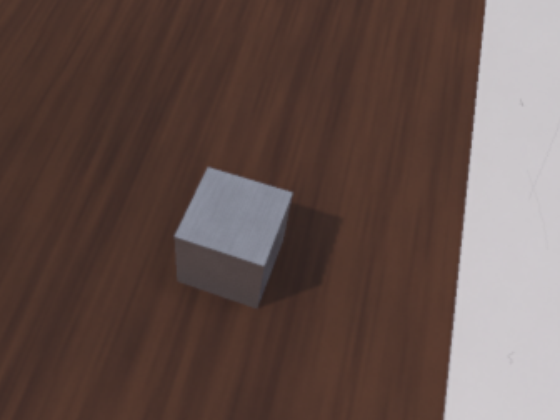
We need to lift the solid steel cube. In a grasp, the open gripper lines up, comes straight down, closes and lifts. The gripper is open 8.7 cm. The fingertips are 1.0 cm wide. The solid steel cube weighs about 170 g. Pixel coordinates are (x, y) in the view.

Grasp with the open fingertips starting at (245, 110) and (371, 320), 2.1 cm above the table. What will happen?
A finger catches its edge, and pushes it aside.
